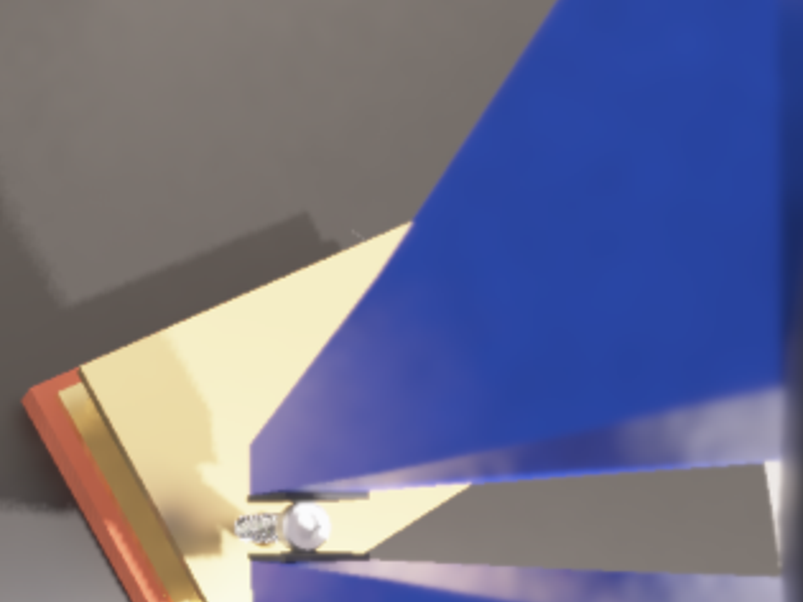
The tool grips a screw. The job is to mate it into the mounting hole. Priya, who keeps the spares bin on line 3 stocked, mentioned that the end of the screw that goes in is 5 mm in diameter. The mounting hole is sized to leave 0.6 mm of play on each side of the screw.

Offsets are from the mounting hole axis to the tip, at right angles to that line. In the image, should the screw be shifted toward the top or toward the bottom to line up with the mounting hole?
Toward the bottom

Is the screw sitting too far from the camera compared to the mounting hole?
No

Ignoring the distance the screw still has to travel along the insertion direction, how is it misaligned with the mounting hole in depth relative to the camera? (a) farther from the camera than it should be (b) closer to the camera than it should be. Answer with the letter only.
b

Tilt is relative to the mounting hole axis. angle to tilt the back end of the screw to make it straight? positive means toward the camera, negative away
-6.3°

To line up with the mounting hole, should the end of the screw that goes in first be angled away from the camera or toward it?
toward

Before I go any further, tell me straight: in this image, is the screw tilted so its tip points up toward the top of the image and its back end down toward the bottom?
Yes

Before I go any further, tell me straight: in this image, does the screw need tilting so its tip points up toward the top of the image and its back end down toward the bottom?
No

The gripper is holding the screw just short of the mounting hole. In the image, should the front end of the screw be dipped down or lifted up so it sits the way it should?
down
